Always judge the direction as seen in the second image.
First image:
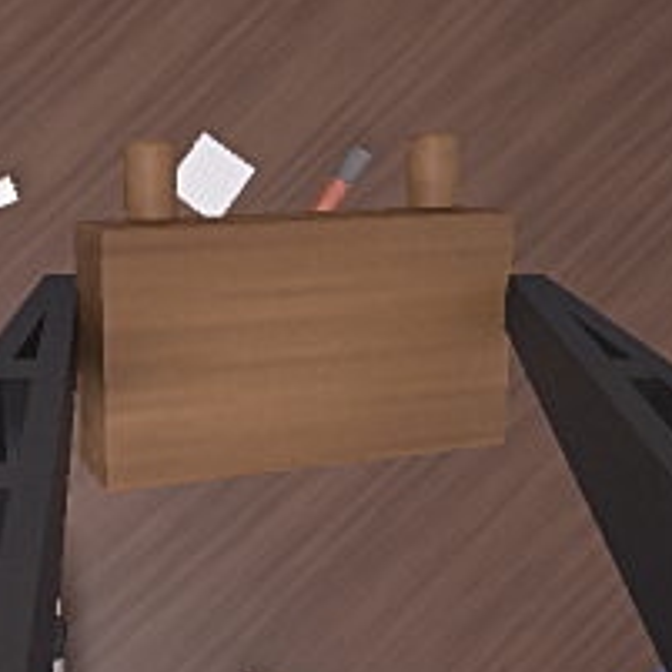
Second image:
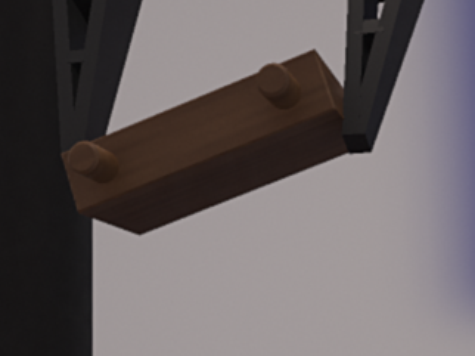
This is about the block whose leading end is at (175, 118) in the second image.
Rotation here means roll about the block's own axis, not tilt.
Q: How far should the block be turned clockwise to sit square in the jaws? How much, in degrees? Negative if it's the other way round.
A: +17.8

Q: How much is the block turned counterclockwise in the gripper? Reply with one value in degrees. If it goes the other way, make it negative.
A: +17.8
